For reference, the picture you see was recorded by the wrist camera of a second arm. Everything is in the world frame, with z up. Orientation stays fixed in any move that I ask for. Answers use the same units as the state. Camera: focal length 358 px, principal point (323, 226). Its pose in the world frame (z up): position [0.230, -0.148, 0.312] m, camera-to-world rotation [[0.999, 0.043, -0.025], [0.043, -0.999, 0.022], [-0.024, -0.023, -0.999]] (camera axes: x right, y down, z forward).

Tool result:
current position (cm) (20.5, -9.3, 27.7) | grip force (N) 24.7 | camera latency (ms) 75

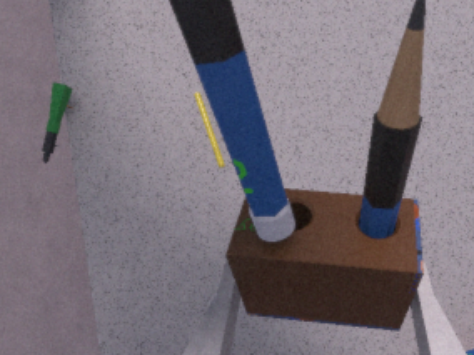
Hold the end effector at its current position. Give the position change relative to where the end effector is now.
(0.0, 0.0, 0.0)
